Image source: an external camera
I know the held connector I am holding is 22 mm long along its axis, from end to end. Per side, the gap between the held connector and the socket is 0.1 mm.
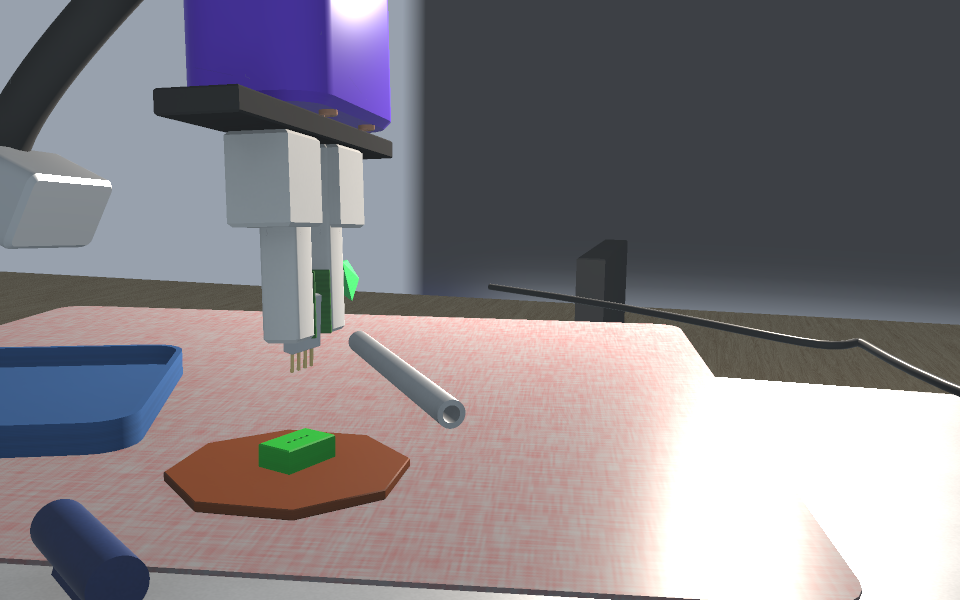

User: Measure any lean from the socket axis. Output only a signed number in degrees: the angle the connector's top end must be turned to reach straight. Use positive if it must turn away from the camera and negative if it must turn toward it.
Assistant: 8
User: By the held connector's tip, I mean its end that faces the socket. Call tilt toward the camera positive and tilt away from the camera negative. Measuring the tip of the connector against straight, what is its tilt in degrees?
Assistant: -8°
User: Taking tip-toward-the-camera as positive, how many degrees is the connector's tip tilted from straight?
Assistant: -8 degrees
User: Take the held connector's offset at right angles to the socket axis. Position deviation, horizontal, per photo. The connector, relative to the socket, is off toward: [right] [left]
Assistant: Right
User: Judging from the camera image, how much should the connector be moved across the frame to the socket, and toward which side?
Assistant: 1.6 mm toward the left
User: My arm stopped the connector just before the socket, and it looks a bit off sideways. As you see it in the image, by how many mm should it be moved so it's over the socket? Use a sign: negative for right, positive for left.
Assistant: +1.6 mm
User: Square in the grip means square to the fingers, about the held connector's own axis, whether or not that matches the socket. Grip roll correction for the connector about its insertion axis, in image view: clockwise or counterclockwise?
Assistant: counterclockwise
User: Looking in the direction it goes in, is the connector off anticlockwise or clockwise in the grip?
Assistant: clockwise
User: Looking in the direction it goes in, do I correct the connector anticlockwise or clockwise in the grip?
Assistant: anticlockwise
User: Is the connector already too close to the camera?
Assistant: Yes
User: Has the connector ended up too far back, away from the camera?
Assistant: No
